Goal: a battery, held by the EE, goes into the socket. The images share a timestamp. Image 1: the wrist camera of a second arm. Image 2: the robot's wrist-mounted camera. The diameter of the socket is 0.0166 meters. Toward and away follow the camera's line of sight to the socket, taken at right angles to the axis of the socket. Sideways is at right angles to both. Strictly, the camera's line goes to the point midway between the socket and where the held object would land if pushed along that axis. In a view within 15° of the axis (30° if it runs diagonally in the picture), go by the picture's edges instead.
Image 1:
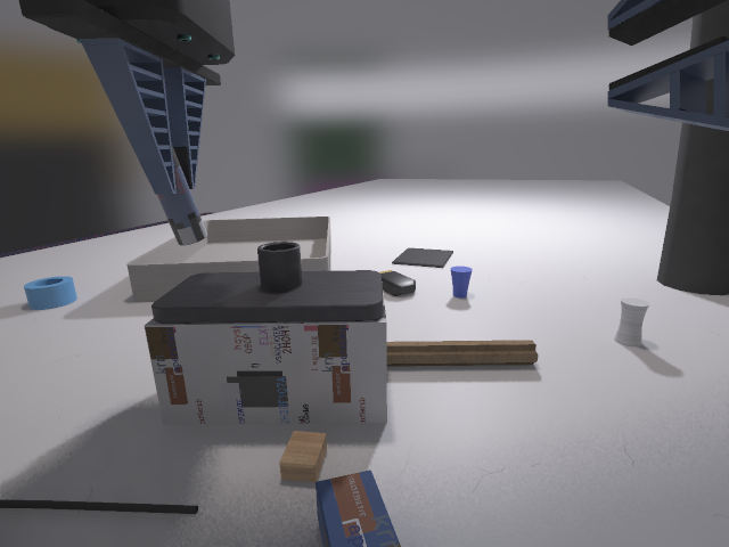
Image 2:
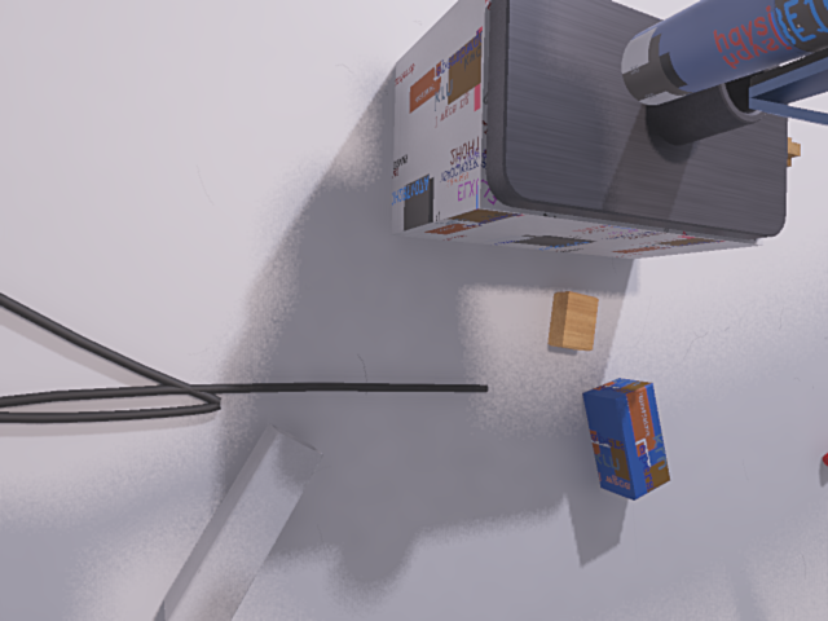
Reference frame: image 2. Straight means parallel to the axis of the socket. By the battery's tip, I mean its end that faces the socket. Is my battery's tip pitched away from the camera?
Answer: Yes.
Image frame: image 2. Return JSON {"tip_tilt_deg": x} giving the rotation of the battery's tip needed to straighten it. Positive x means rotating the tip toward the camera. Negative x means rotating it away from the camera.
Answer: {"tip_tilt_deg": 14}
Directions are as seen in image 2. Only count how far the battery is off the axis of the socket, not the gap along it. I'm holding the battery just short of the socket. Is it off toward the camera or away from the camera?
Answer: It's off toward the camera.
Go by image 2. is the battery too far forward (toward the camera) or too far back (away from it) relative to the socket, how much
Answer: too far forward, 39.3 mm
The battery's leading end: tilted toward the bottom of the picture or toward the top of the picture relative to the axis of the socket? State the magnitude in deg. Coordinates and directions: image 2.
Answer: Up, 2 degrees
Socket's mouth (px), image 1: (278, 246)
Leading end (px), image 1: (193, 239)
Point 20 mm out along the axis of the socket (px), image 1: (275, 207)
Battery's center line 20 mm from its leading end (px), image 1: (177, 200)
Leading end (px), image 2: (651, 68)
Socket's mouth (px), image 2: (747, 78)
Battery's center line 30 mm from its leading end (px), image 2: (787, 10)
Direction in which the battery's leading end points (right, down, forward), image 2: [-0.25, -0.14, 0.96]
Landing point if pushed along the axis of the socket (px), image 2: (627, 79)
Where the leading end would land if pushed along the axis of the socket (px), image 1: (195, 251)
